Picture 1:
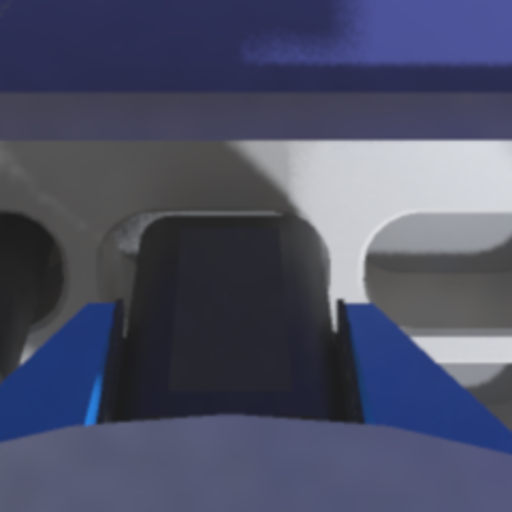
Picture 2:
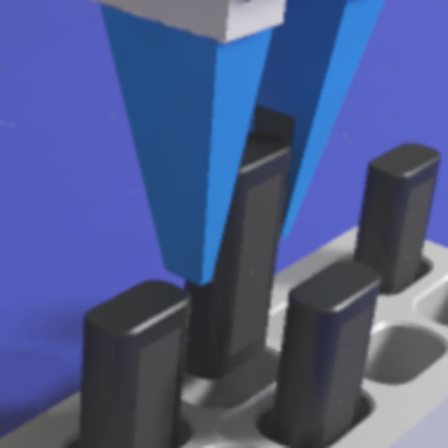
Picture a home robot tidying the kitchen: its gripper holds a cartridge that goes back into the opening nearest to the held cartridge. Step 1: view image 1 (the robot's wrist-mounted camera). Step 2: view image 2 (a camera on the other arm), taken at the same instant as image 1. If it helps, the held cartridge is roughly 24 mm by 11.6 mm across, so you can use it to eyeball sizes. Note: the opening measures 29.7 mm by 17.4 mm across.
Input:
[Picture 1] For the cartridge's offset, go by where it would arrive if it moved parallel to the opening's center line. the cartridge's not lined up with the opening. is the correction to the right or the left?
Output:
to the left
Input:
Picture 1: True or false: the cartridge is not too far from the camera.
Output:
True
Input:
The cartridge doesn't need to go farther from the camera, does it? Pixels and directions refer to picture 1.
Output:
Yes, it does.
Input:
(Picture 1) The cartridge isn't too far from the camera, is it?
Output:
No, it isn't.
